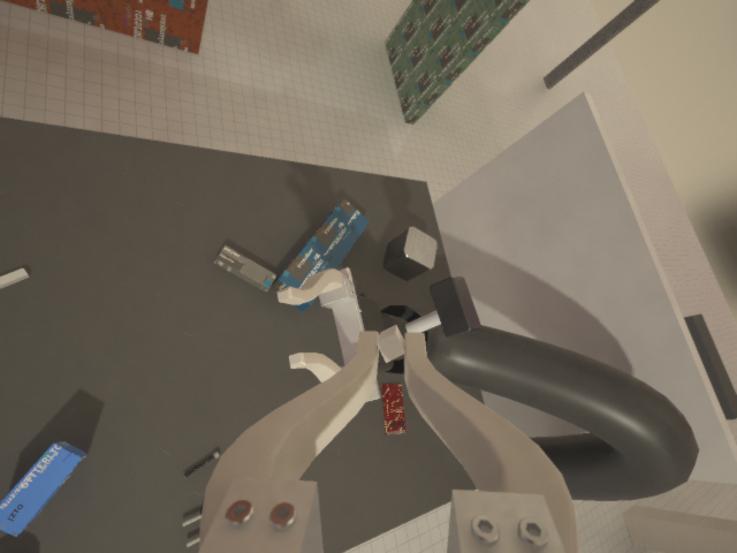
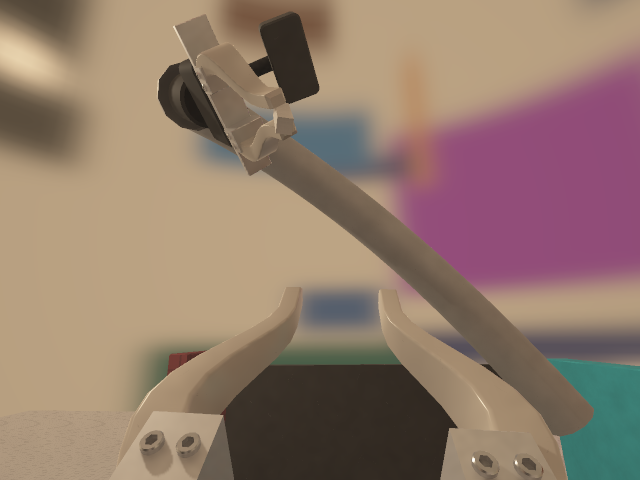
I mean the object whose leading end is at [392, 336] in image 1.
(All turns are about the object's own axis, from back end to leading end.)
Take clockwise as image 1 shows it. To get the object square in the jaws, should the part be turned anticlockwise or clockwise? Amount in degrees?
28° clockwise
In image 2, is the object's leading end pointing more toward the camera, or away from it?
Toward
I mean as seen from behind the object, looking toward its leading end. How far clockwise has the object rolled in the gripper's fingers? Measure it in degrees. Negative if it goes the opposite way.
-28
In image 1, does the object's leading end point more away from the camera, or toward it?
Away
